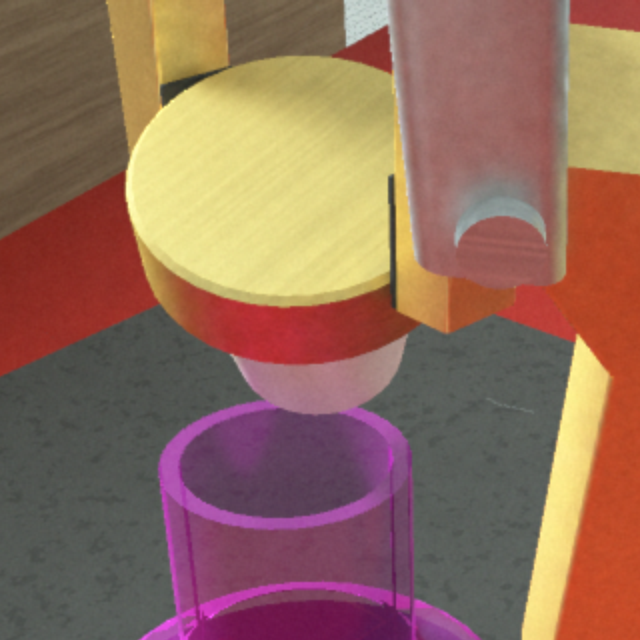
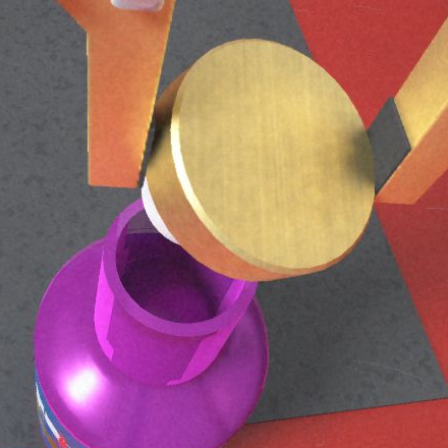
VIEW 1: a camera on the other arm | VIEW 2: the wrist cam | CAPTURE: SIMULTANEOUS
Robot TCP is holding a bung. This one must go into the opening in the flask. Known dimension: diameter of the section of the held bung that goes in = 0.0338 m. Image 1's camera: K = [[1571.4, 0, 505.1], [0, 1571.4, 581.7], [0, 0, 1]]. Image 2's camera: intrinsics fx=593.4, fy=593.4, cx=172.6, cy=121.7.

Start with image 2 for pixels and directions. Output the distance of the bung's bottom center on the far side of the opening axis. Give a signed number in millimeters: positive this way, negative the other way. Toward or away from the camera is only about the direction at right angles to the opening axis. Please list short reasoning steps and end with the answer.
Image 2: bottom at (190, 193), opening at (182, 257)
Image 1: bottom at (320, 348), opening at (286, 459)
Let g be the gap along the axis, d the offset away from image 2's camera, and s the offset to the right in image 2
s ≈ -3.3 mm
In image 2 it looks 15.2 mm out along the axis: 0.48 g + 0.88 d + 0.02 s = 15.2
In image 1 it looks 17.5 mm out along the axis: 0.86 g + 0.16 d - 0.49 s = 17.5
Solving: g = 17.0 mm, d = 8.1 mm
=> 8.1

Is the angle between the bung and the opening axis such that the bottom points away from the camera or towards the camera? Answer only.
away
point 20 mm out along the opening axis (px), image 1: (278, 349)
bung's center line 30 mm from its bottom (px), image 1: (302, 216)
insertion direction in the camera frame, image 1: [-0.02, 0.81, 0.58]
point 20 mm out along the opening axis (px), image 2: (196, 218)
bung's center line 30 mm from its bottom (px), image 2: (257, 161)
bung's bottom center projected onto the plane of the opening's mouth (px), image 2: (179, 227)
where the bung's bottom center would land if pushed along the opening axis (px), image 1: (325, 439)

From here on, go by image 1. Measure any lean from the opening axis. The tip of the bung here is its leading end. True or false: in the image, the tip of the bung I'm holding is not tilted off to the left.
True
